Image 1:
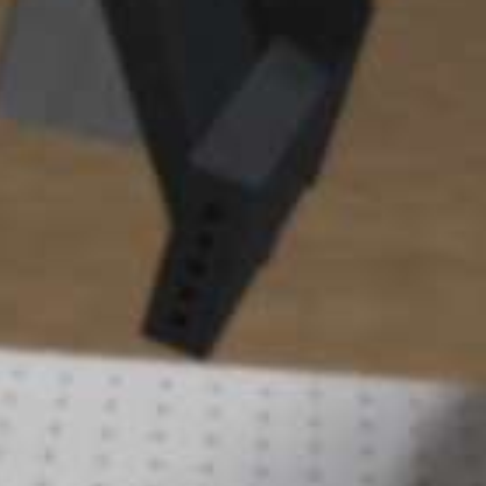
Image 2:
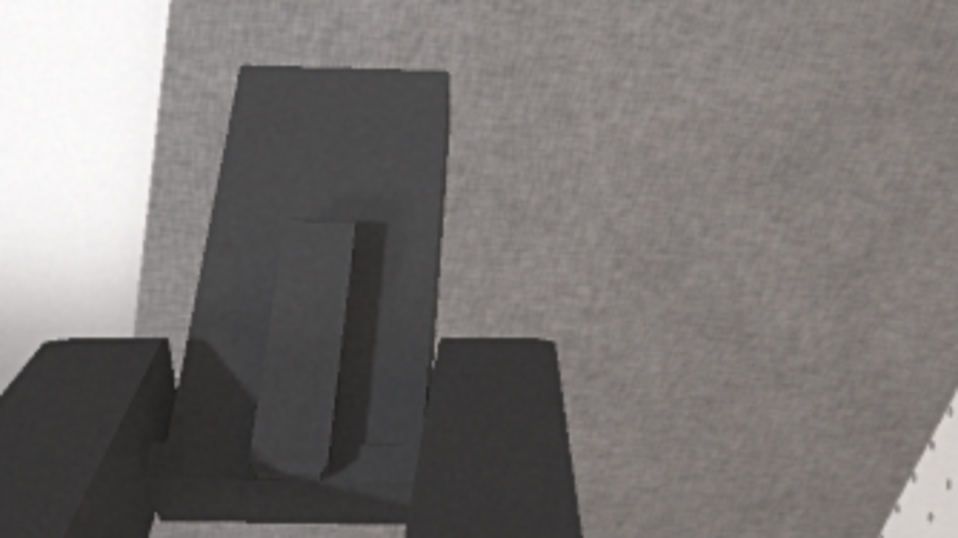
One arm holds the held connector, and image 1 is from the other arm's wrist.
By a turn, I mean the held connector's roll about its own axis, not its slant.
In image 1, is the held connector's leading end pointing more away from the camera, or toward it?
toward
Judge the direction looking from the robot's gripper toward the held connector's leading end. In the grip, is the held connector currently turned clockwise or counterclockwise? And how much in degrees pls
clockwise, 3°
